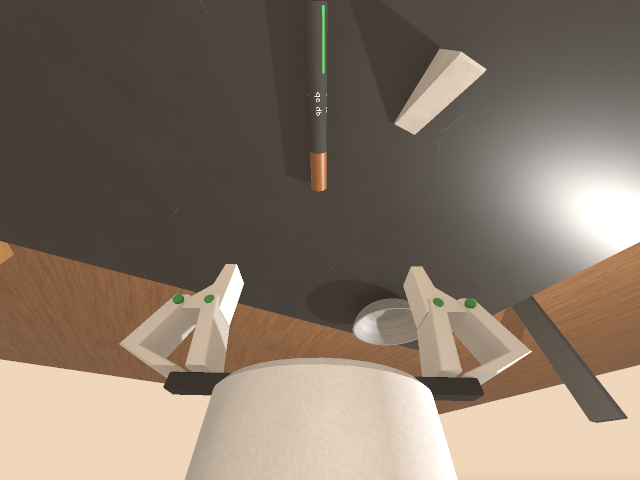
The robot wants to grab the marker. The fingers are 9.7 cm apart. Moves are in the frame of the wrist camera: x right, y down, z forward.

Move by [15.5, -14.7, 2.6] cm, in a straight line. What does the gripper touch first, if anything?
The steel wedge

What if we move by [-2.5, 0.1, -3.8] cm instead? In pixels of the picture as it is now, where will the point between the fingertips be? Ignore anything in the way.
[264, 291]

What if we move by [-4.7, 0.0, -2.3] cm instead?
[226, 283]
